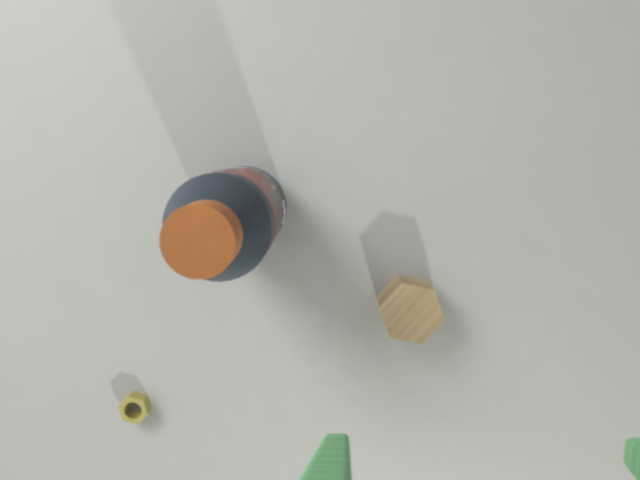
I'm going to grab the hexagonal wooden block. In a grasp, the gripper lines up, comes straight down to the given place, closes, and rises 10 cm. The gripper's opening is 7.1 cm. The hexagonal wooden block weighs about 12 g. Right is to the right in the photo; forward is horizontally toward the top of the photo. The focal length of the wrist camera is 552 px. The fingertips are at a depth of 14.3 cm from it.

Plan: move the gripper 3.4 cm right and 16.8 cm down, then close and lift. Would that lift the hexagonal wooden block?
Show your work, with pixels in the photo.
Open fingertips: (400, 285) and (528, 286)
Their height above the table: 1.4 cm
Way in: a finger hits the hexagonal wooden block at (393, 294).
Answer: No.
